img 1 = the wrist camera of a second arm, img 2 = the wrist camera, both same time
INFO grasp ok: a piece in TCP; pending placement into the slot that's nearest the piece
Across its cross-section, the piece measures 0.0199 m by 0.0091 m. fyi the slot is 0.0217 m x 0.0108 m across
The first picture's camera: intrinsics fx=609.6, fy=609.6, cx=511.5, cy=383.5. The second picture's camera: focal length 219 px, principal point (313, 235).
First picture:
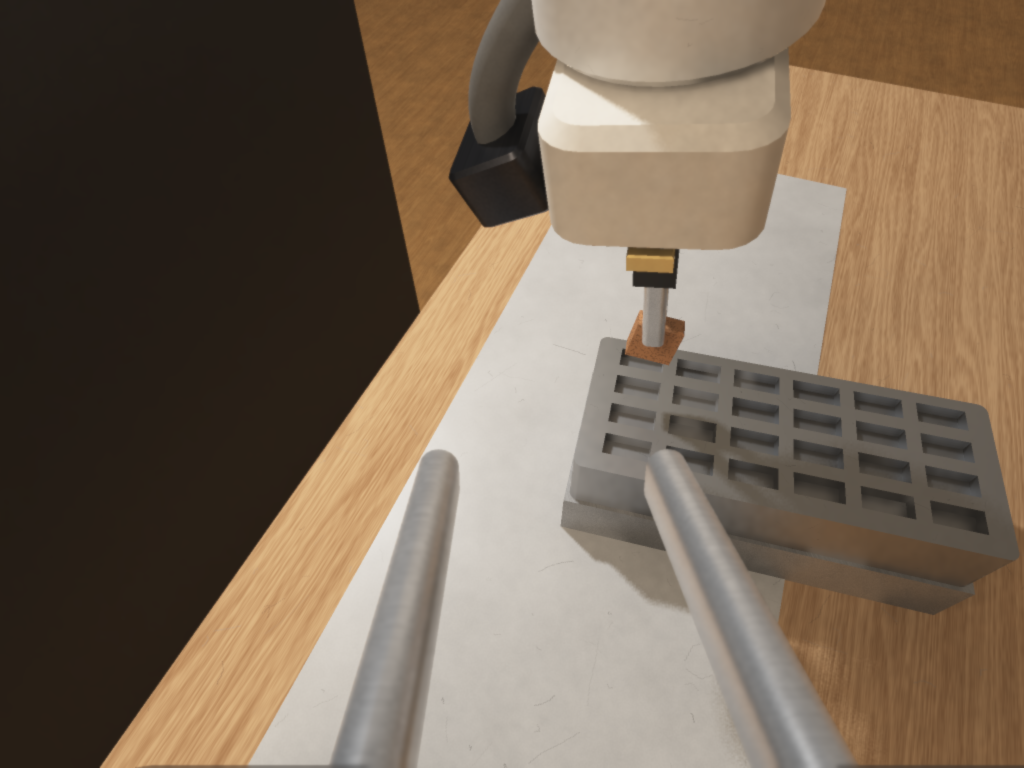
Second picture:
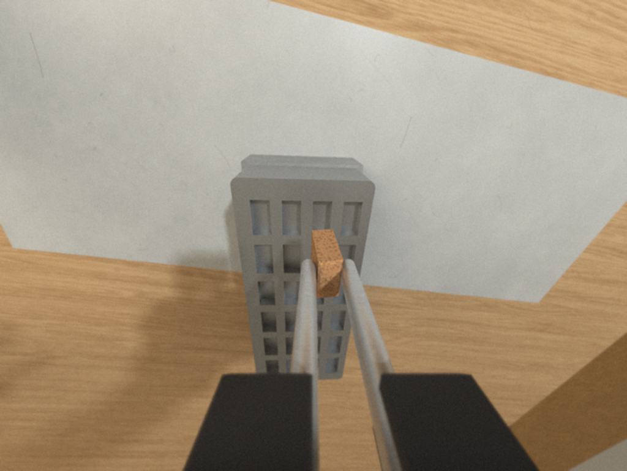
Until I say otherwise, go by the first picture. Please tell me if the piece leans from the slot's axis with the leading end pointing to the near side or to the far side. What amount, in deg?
5 degrees to the near side
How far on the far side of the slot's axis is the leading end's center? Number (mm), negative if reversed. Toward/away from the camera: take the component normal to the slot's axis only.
-3
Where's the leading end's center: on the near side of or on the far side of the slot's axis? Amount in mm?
3 mm to the near side
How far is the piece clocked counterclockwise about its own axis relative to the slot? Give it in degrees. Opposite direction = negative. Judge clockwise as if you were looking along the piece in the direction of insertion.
2
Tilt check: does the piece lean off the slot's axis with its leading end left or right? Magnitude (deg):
8 degrees left
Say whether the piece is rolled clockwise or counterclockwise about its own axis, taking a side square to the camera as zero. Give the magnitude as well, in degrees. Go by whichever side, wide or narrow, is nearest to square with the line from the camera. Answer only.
14 degrees counterclockwise
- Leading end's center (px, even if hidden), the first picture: (647, 353)
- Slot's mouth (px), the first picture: (637, 387)
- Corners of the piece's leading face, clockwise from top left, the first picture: (628, 342), (667, 352), (666, 364), (626, 354)
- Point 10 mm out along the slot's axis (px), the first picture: (640, 375)
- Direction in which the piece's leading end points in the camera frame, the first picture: [-0.13, 0.60, 0.79]
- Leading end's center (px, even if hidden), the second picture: (321, 246)
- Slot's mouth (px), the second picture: (321, 219)
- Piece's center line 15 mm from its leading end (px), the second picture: (326, 269)
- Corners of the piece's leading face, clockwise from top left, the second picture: (313, 230), (330, 229), (327, 260), (312, 261)
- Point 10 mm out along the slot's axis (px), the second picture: (323, 226)
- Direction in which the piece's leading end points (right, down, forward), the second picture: [-0.13, -0.59, 0.80]
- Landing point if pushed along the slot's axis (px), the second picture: (316, 219)
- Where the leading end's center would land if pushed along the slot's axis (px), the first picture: (636, 392)
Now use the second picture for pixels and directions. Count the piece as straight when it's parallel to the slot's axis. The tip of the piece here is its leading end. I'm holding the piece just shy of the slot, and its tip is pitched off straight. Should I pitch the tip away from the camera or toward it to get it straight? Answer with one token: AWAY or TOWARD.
AWAY
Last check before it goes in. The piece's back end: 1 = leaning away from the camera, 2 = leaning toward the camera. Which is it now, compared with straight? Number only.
1
